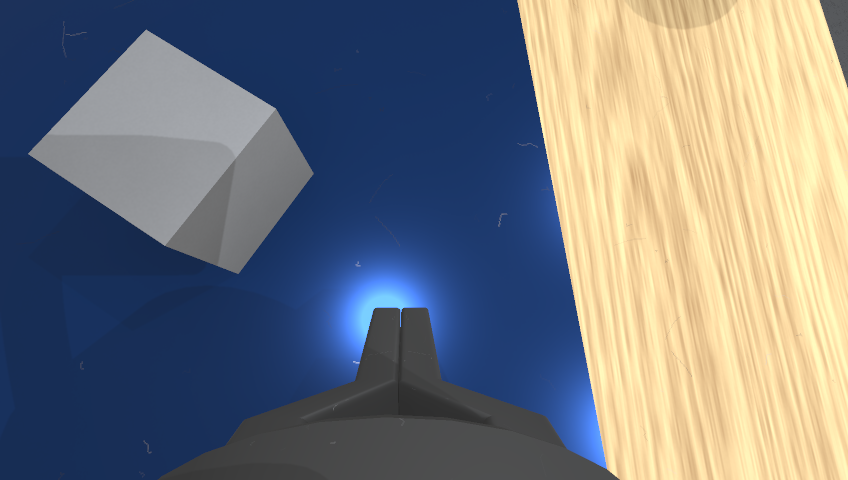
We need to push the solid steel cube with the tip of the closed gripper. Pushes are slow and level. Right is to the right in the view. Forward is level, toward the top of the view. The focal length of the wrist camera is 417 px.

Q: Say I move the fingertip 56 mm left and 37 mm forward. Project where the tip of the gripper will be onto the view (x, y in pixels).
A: (203, 201)

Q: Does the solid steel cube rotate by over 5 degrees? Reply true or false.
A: true
